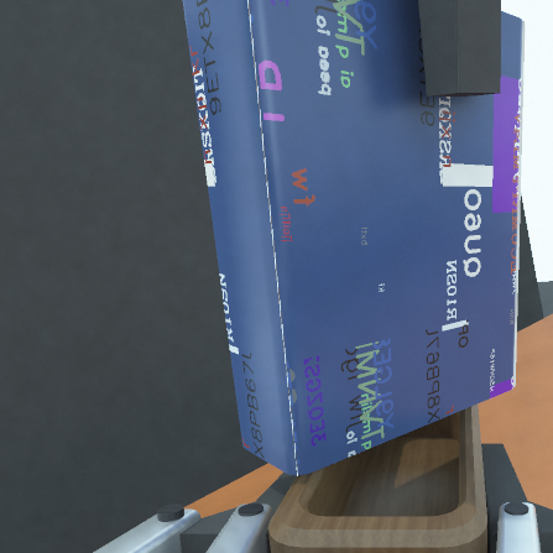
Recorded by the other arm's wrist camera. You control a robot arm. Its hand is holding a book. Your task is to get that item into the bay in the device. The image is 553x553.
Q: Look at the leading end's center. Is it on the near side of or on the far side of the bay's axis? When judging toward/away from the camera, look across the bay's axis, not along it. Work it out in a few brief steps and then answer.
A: Leading end at (395, 412), bay at (401, 427)
Gap along the axis ≈ 1.8 mm
Pushed straight in, it lands at (395, 418)
Its miss has a component of 8.6 px to the far side
Scale that way ≈ 1.54 px/mm
Offset = 8.6 / 1.54 = 5.6 mm
Final answer: far side

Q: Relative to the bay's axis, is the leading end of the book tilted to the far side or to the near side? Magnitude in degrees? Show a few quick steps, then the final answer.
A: If it were straight, the book would be seen about 69° from end-on
It's seen about 68° from end-on
Its back end leans 69 - 68 = 1° to the near side, so its leading end points to the far side
Final answer: 1° to the far side

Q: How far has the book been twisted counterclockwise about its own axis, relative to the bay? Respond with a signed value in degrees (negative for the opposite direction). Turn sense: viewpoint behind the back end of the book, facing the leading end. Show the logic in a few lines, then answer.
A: Across its leading end, its midline runs from (264, 460) to (485, 378)
Matched to the bay, that would run from (373, 482) to (408, 369)
So it's rolled about 42° clockwise
Final answer: -42

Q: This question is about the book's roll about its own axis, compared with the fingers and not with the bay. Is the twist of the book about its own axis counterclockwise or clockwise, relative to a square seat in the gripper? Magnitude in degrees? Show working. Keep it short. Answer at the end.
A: Across its leading end, its midline runs from (264, 460) to (485, 378)
Square in the fingers, that would run from (304, 475) to (452, 372)
So it's rolled about 19° clockwise
Final answer: 19° clockwise
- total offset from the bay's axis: 5.7 mm
